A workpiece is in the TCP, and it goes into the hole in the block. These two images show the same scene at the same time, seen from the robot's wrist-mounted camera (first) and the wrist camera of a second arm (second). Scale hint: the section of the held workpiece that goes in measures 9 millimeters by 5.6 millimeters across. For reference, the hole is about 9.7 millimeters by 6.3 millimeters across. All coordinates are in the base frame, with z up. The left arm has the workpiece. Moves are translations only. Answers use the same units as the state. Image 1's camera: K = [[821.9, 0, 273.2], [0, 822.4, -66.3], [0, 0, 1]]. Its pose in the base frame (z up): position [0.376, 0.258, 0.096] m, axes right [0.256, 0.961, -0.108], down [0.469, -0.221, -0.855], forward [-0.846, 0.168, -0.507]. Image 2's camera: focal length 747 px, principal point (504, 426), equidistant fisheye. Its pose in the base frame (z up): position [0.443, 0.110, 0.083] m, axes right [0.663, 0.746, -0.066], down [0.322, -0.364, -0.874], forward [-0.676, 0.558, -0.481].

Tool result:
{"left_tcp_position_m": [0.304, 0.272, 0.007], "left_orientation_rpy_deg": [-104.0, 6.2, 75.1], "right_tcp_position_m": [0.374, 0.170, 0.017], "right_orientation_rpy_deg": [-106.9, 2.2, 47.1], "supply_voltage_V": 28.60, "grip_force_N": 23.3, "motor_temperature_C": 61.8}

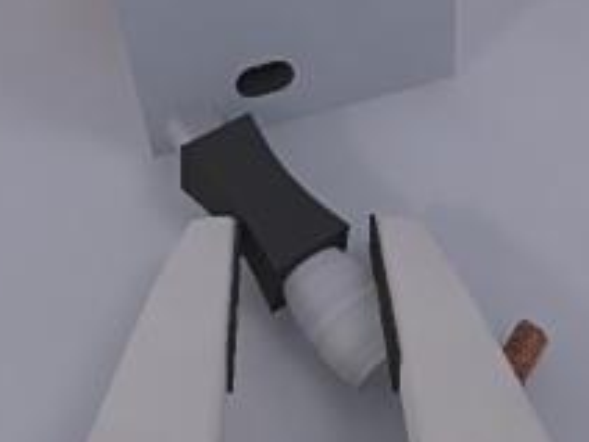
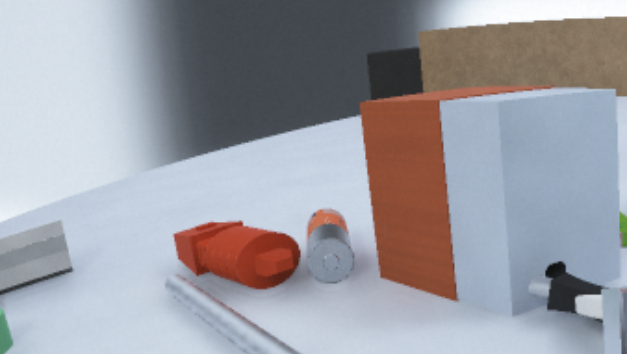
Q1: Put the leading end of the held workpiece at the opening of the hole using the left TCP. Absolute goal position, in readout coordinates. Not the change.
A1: [0.300, 0.285, 0.007]
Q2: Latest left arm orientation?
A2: [-104.0, 6.2, 75.1]
